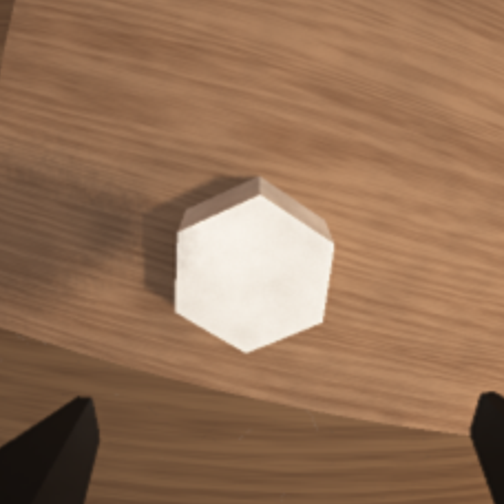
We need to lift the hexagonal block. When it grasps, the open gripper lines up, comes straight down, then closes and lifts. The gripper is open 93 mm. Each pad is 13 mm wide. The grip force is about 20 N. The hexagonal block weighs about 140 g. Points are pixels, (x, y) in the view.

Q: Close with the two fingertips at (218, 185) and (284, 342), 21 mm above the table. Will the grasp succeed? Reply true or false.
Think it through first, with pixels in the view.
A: Way in: clear.
The fingers overlap it by 12 mm from their tips.
Width at the pads: 74 mm
Once gripped, the pads press on it about 5° from head-on.
Weight: about 140 g
Center of mass: (252, 265), 0 mm horizontally from the middle of where it's gripped
The pads can hold that.
Answer: true
